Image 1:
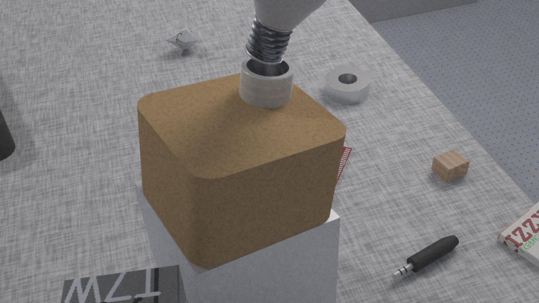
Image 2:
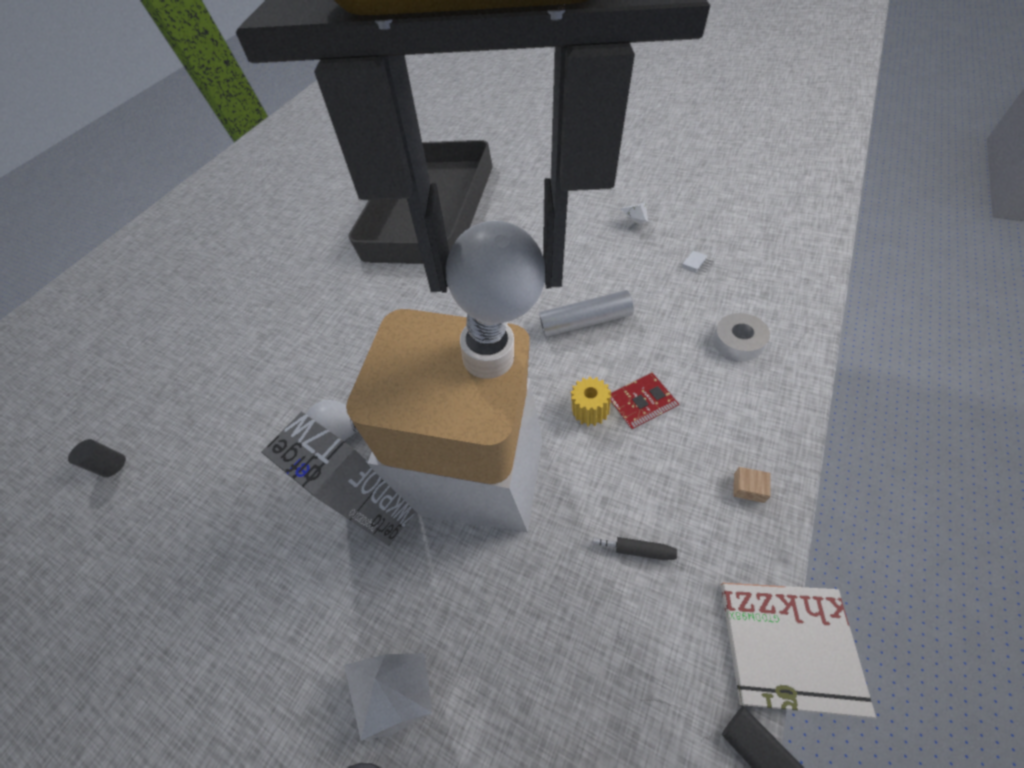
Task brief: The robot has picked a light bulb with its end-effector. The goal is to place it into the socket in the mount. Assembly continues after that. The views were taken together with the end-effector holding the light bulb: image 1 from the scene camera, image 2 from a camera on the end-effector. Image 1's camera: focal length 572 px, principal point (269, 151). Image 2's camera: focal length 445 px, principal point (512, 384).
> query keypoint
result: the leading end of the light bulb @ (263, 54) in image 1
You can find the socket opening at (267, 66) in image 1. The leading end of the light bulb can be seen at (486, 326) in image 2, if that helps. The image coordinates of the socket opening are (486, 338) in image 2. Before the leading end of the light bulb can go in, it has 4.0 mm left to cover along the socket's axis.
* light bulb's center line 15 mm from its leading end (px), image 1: (274, 23)
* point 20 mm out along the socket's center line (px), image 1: (271, 21)
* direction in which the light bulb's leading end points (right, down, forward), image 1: [-0.31, 0.74, 0.59]
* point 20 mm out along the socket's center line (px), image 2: (484, 305)
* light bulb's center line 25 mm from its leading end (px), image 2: (492, 293)
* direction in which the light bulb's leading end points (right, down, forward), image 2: [-0.14, 0.36, 0.92]
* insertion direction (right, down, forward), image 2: [0.00, 0.53, 0.85]
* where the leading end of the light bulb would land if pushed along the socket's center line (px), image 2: (486, 332)
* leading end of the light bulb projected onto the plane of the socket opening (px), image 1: (262, 63)
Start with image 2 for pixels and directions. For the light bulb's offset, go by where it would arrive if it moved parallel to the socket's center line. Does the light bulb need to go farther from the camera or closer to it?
Closer to the camera, by 3.1 mm.
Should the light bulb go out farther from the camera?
No
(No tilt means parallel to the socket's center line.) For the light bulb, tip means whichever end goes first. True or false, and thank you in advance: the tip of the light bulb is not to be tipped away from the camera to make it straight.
True
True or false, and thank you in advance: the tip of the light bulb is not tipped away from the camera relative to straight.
False
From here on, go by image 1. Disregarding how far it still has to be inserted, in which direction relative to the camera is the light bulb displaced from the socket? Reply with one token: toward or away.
away
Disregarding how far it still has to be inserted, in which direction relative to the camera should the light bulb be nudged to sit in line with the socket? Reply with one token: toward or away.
toward
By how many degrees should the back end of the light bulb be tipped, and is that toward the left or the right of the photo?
13°, toward the left.
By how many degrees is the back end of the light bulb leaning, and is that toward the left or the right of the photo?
13°, toward the right.
